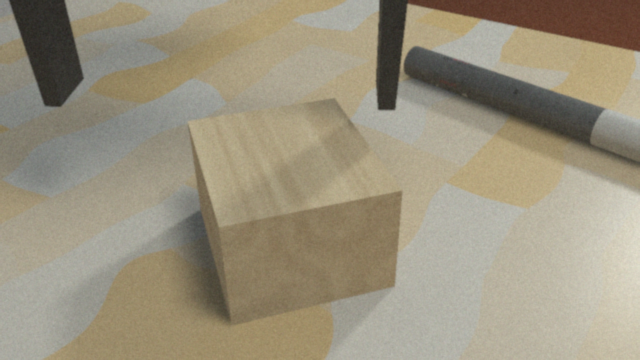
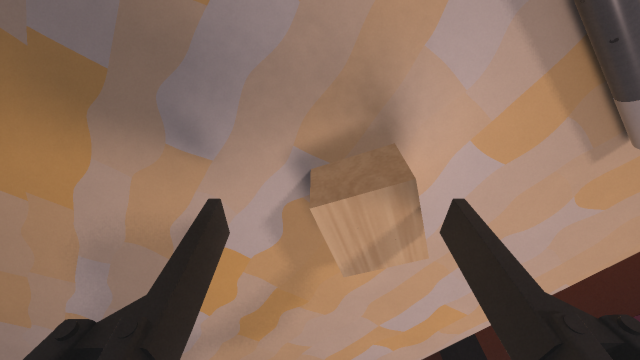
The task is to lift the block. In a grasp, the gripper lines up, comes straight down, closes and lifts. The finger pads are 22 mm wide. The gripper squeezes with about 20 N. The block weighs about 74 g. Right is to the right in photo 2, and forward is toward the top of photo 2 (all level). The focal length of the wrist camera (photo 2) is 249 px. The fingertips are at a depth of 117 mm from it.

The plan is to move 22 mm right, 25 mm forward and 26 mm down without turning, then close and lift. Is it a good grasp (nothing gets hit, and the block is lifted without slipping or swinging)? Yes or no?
No

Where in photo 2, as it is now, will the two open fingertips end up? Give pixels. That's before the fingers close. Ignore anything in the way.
(275, 142) and (481, 143)

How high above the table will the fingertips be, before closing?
21 mm

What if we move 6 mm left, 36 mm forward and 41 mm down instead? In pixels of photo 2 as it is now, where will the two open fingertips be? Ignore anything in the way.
(223, 111) and (420, 112)

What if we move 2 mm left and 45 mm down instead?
(243, 167) and (410, 167)
